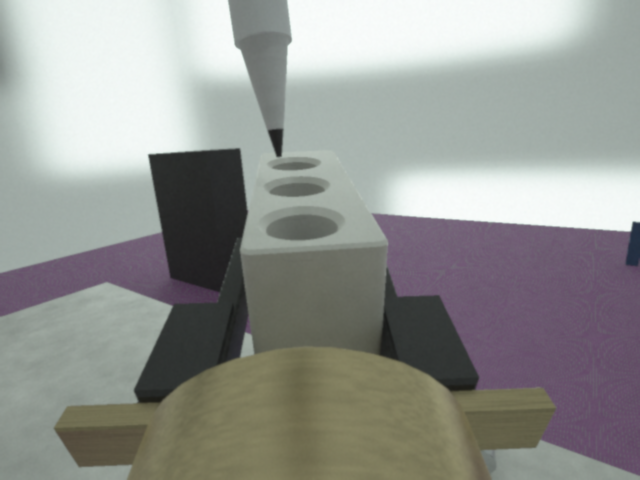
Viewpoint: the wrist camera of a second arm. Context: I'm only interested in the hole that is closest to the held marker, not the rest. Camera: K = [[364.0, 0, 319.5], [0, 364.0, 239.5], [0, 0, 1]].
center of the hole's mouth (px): [297, 185]
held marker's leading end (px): [279, 157]
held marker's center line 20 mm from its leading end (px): [270, 94]
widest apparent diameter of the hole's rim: 56 px
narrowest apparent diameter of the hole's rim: 17 px
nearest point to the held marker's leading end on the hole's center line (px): [295, 155]
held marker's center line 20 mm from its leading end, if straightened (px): [274, 93]
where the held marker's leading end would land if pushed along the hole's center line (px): [281, 187]
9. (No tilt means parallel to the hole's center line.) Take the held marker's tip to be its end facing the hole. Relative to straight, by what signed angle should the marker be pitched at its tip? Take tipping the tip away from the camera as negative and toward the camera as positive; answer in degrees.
-15°
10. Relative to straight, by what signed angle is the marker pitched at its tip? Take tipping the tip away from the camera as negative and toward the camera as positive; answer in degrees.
+15°
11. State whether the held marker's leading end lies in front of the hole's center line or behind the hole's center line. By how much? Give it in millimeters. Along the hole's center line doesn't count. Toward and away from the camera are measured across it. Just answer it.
1.2 mm in front
